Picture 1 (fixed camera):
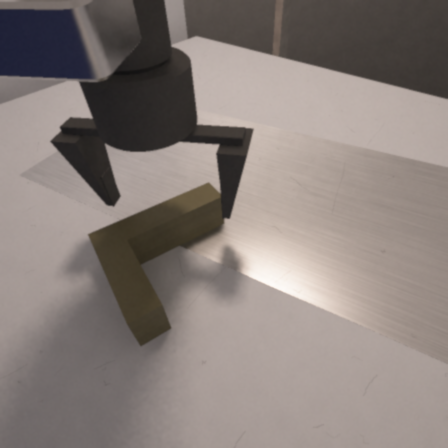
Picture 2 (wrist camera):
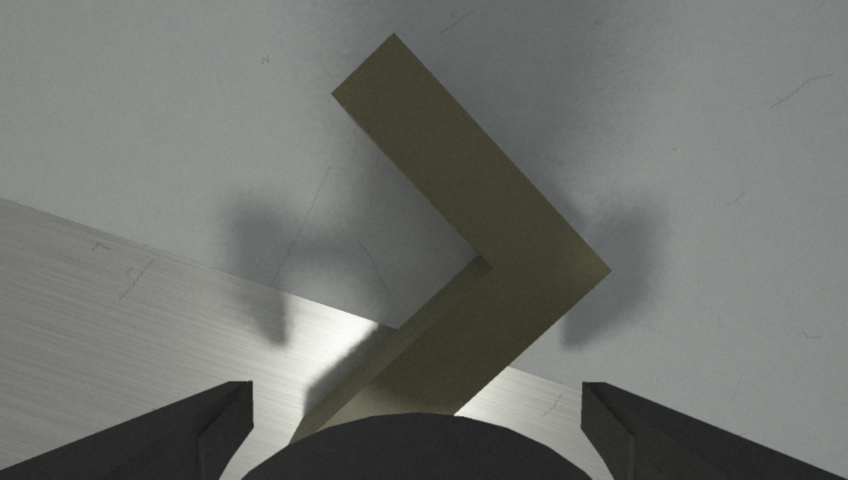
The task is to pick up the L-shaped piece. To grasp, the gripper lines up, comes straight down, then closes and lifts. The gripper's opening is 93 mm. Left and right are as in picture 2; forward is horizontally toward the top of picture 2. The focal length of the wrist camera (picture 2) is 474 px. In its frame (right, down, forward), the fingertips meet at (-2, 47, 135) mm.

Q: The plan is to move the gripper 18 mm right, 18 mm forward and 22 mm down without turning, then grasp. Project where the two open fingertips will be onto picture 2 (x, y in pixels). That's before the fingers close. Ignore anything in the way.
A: (329, 322) and (613, 324)

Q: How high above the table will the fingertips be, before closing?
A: 12 mm

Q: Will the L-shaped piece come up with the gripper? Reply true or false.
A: true
